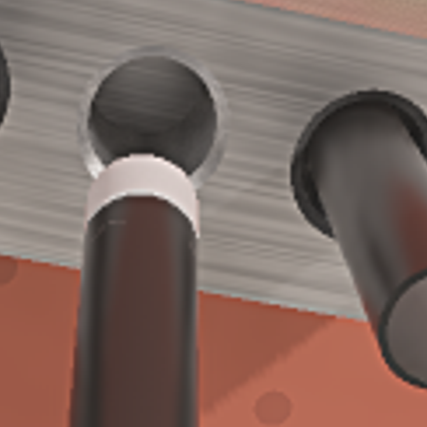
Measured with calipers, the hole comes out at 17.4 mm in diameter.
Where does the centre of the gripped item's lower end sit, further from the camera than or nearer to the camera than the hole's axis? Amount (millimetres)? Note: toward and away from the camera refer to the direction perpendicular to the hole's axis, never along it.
Further, 5 mm
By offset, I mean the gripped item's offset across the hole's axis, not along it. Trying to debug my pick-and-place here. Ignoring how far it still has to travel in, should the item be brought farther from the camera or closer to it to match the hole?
Closer
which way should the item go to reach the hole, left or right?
right
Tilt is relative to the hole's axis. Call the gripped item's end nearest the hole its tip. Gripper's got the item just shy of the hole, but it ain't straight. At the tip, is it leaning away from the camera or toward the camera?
Toward
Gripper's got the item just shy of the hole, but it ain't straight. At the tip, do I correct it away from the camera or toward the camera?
Away
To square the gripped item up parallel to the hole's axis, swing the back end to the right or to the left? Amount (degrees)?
Right, 4.2 degrees
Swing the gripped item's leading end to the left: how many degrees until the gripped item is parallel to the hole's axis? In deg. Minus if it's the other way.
+4.2
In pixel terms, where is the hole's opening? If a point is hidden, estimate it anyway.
(152,127)
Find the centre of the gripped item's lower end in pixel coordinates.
(142,203)
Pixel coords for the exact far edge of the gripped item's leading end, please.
(147,246)
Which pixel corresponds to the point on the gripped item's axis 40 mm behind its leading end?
(135,385)
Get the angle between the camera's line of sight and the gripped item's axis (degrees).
28.6 degrees
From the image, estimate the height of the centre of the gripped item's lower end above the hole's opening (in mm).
15 mm
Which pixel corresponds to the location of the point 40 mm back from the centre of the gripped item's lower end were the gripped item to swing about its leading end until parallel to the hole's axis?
(153,320)
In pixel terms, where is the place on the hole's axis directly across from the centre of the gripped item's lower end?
(157,159)
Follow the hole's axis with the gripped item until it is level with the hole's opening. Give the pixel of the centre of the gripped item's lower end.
(138,169)
